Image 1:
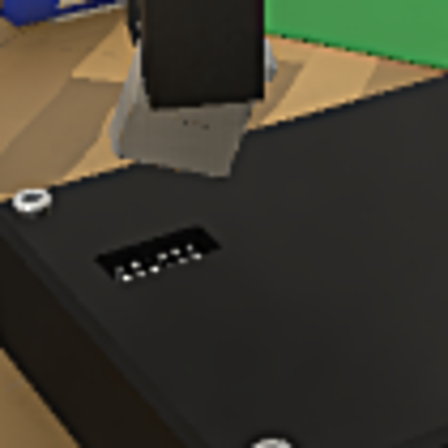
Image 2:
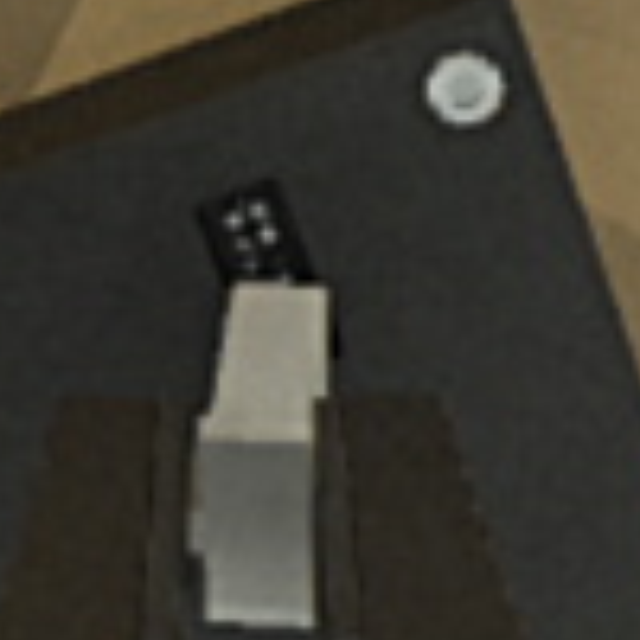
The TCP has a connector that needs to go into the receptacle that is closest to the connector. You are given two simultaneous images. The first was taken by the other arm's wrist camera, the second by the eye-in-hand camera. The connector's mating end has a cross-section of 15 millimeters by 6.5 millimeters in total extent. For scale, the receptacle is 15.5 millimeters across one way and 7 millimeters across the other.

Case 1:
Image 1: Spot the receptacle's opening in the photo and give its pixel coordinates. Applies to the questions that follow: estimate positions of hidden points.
(158, 252)
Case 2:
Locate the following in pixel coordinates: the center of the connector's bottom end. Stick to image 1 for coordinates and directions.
(167, 154)
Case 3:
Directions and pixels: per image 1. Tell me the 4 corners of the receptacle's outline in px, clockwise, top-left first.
(92, 257), (198, 224), (224, 248), (116, 282)
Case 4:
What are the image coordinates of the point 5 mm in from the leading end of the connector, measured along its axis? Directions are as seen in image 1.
(179, 122)
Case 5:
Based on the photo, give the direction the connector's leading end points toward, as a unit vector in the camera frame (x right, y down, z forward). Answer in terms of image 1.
[-0.35, 0.80, 0.49]
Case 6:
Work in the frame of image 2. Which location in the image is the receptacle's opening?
(269, 280)
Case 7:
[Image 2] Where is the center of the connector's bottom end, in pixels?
(282, 366)
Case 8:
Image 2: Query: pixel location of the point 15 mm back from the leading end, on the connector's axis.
(260, 511)
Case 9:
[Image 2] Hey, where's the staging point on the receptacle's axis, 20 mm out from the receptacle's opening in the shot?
(272, 374)
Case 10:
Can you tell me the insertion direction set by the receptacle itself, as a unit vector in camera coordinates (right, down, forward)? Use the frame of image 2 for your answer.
[-0.01, -0.31, 0.95]
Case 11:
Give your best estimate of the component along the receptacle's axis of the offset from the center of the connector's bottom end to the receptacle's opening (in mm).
13.8 mm
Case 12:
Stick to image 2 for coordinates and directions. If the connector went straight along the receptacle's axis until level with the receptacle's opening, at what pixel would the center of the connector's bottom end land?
(279, 302)
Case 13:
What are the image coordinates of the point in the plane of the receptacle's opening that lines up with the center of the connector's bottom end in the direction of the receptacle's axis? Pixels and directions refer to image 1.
(171, 248)
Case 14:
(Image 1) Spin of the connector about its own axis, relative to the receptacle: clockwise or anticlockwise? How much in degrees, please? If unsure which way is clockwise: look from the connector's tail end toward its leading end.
Clockwise, 20°
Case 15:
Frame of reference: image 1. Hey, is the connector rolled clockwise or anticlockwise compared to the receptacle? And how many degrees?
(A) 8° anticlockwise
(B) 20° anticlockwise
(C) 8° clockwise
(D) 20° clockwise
D
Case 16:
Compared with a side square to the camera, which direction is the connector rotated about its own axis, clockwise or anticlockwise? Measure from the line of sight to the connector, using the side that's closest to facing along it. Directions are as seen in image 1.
Anticlockwise
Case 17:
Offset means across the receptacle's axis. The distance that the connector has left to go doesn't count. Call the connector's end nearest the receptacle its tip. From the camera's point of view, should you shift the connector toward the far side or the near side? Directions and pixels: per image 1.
The near side
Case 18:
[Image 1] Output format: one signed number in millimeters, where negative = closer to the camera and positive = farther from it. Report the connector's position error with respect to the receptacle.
0.9
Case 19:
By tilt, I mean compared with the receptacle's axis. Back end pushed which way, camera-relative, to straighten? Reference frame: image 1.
Away from the camera.
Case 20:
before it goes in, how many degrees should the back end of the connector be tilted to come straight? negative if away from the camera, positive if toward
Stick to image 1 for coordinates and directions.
-5°
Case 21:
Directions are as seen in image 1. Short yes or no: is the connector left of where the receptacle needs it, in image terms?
No
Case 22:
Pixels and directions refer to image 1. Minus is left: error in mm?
1.7 mm
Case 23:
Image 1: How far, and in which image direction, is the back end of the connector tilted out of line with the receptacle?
20° to the right
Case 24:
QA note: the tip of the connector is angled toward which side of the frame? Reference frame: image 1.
Left
